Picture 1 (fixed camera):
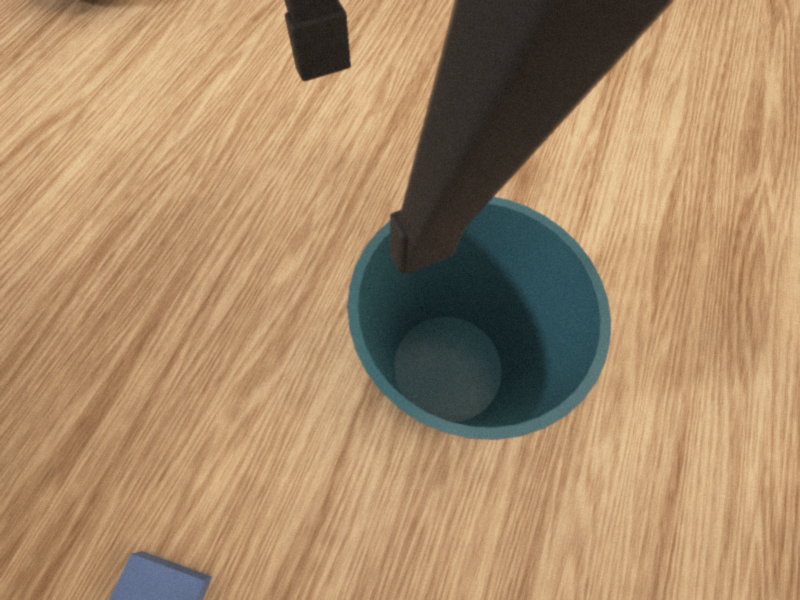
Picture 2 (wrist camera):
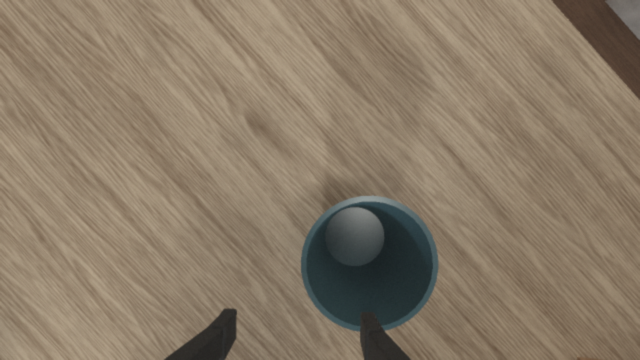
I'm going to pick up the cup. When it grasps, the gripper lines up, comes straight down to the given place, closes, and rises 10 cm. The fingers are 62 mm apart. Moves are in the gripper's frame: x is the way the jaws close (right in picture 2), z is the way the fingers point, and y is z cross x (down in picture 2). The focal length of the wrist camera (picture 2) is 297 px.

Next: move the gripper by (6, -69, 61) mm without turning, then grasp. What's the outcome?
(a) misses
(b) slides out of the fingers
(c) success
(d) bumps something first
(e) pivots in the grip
d

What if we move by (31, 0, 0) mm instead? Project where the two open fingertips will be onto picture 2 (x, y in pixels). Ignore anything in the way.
(298, 325) and (422, 328)

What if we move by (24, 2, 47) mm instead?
(293, 291) and (387, 294)
